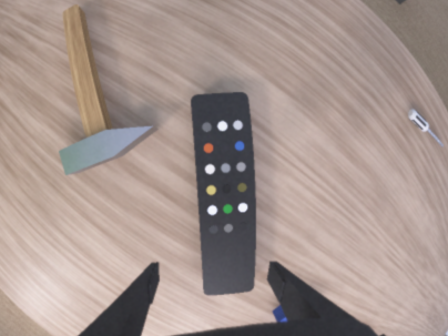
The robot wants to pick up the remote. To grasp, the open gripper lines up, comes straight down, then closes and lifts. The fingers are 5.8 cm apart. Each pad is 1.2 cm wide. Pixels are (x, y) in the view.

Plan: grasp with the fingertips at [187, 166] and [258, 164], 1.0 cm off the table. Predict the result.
It's held firmly, and lifts cleanly.
